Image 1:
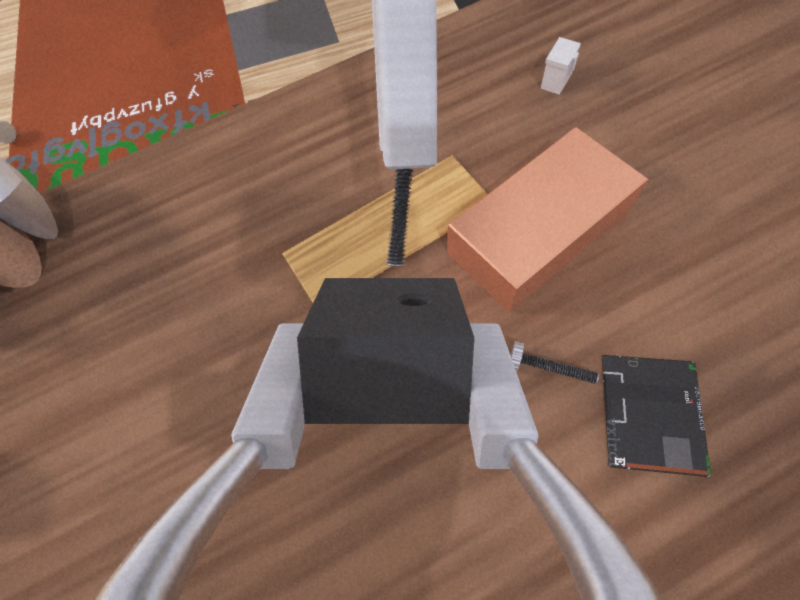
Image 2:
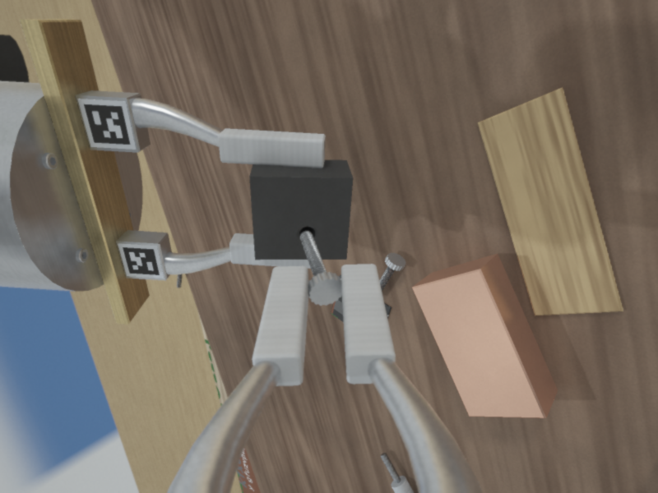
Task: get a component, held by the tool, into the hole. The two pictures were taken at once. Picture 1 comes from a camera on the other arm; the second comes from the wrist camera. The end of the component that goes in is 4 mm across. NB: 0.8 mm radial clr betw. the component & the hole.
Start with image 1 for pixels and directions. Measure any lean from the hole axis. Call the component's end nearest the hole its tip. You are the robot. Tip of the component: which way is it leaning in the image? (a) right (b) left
b

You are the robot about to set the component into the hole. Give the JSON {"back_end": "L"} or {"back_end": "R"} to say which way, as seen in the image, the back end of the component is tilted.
{"back_end": "R"}

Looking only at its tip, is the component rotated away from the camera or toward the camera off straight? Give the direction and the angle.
Toward the camera, 11°

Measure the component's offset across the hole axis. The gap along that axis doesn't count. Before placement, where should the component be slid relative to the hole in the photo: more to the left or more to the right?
It should be slid more to the right.

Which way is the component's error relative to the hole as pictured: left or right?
Left

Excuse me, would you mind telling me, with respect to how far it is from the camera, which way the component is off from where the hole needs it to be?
Too near the camera
